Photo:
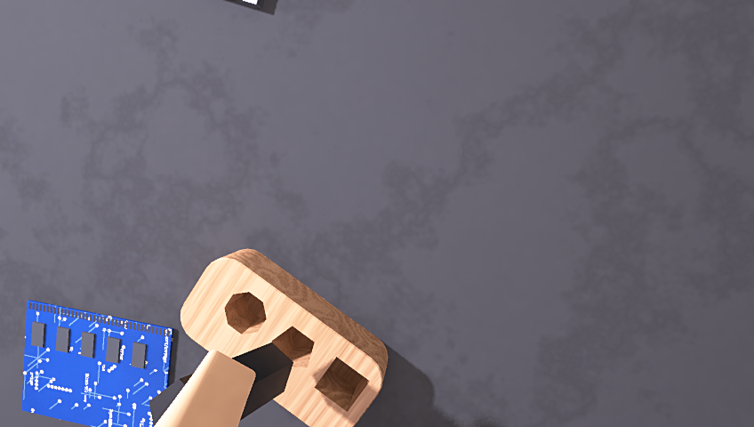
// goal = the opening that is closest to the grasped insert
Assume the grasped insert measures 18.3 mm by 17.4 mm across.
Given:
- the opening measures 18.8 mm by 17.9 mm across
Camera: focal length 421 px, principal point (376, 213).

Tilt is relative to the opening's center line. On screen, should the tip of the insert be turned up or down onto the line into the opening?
up

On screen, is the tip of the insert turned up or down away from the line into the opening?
down

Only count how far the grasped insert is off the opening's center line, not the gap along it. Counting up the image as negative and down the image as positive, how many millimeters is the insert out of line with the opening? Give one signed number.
-1.1 mm

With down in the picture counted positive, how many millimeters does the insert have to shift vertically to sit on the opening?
1.1 mm

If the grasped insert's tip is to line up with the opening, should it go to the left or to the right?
Right

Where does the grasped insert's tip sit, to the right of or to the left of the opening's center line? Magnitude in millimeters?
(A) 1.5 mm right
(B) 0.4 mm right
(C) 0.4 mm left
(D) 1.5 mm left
D

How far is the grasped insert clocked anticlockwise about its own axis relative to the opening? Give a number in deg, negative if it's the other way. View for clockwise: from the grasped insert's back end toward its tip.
0

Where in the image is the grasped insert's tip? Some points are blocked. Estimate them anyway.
(271, 368)

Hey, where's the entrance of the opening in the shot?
(293, 348)

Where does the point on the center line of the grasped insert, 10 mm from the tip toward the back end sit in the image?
(256, 376)

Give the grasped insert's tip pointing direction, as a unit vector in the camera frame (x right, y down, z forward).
[0.27, 0.09, 0.96]

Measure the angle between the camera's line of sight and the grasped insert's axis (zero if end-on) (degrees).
32

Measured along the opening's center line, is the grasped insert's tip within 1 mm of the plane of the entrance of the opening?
No

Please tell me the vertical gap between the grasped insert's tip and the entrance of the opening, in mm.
21.1

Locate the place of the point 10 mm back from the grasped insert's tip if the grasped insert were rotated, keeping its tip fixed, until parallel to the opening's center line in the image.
(260, 381)

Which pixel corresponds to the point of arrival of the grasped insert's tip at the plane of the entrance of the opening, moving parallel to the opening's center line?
(289, 345)

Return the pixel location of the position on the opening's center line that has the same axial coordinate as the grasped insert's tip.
(274, 371)
